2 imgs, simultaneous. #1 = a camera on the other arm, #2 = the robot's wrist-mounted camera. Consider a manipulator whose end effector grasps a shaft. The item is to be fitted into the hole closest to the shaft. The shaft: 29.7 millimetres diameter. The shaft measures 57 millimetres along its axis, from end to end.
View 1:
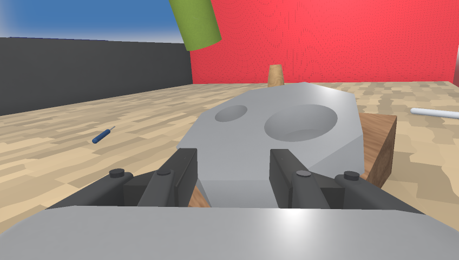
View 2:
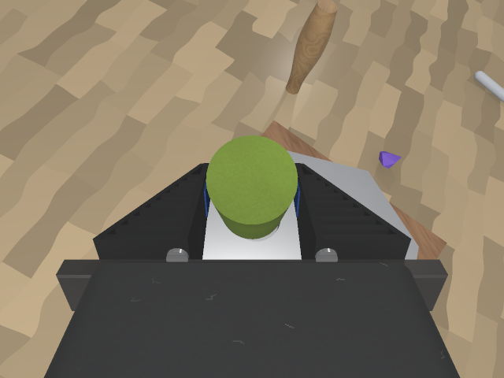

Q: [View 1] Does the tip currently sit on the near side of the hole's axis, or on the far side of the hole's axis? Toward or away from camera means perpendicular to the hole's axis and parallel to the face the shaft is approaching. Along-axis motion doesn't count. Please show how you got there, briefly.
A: Tip at [204, 44], hole at [230, 113]
Gap along the axis ≈ 66.8 mm
Pushed straight in, it lands at [227, 116]
Its miss has a component of 2.0 px to the near side
Scale that way ≈ 0.45 px/mm
Offset = 2.0 / 0.45 = 4.4 mm
Answer: Near side
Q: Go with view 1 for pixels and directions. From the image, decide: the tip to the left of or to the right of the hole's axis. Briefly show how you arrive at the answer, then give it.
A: Tip at [204, 44], hole at [230, 113]
Gap along the axis ≈ 66.8 mm
Pushed straight in, it lands at [227, 116]
Its miss has a component of 4.2 px left
Scale that way ≈ 1.07 px/mm
Offset = 4.2 / 1.07 = 3.9 mm
Answer: Left
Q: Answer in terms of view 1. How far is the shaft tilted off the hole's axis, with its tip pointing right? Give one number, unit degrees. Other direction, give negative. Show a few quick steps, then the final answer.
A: Tip at [204, 44]
30 mm back along its center line: [191, 4]
If it were straight, that would be at [191, 4]
The difference has a component of 0.0 px left
At about 1.34 px/mm, that's 0.0 / 1.34 = 0.0 mm
Its back end leans asin(0.0 / 30) = 0° that way
Answer: 0
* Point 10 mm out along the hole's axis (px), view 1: [227, 103]
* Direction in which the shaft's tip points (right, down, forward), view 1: [0.28, 0.84, 0.47]
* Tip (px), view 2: [252, 207]
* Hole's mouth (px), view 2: [256, 217]
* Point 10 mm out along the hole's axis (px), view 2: [256, 214]
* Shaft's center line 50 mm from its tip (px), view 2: [252, 183]
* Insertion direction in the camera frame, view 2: [0.00, 0.21, 0.98]
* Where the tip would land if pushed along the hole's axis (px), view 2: [252, 224]
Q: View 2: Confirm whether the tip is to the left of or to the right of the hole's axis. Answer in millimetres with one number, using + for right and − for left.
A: -3.0
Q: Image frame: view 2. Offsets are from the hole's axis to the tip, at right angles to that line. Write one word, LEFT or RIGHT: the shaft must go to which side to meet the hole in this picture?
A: RIGHT
